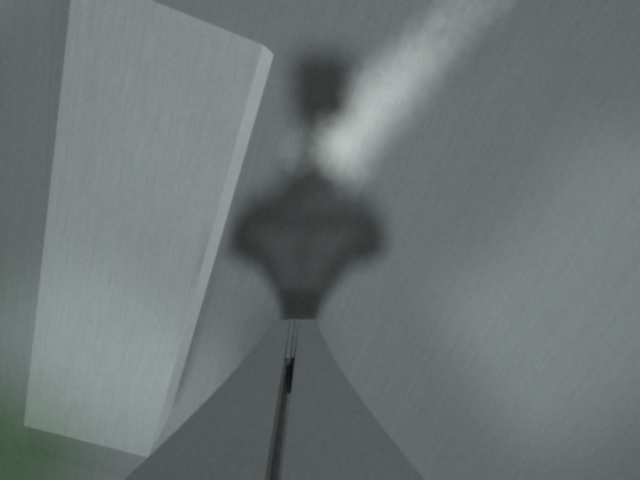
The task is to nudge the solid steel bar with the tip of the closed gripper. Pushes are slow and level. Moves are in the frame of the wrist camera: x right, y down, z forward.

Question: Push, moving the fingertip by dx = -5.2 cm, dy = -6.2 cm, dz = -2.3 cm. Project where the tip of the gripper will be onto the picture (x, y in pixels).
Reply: (103, 134)

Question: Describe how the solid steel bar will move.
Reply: It slides, and turns counterclockwise by about 35° (seen from above).

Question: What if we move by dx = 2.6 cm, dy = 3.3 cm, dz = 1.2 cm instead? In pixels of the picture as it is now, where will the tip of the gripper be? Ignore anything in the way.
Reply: (368, 415)

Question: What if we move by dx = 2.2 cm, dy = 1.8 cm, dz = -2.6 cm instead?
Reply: (368, 425)

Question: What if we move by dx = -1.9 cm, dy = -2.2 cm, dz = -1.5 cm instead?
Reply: (229, 275)

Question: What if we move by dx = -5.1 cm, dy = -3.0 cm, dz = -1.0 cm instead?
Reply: (131, 249)

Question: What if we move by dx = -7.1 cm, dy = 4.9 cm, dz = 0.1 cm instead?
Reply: (89, 475)
